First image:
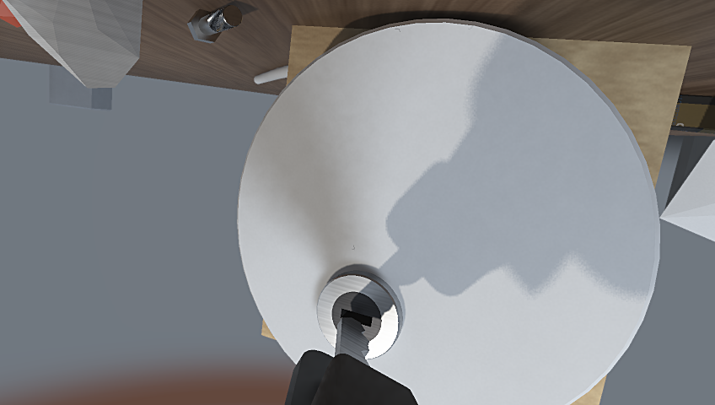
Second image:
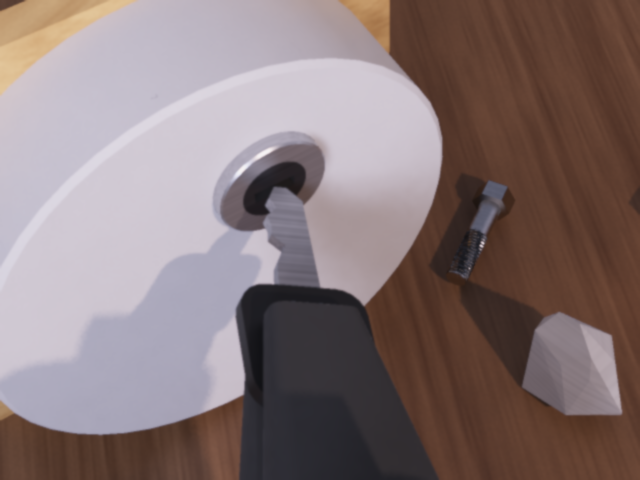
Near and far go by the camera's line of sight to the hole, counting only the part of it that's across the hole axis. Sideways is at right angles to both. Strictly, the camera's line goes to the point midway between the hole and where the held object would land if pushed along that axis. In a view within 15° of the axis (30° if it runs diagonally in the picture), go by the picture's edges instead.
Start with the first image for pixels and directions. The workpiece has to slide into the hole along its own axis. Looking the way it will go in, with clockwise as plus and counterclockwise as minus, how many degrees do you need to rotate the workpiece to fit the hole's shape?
-24°

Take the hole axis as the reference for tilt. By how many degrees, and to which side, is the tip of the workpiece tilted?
18° to the left

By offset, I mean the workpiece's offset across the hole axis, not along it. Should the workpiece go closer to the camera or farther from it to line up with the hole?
Closer

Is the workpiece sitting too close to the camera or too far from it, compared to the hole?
Too far
